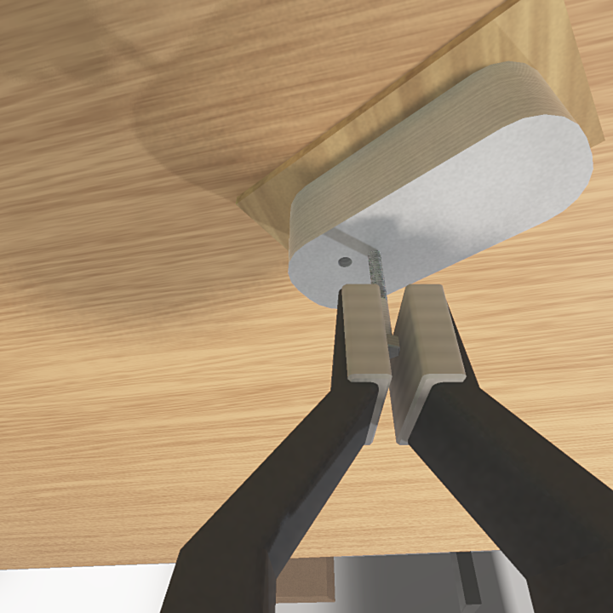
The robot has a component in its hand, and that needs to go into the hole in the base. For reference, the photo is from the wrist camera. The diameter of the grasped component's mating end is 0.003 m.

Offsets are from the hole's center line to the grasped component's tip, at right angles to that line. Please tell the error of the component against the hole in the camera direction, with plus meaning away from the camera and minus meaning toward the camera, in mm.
-1 mm

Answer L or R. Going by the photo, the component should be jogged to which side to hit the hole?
L
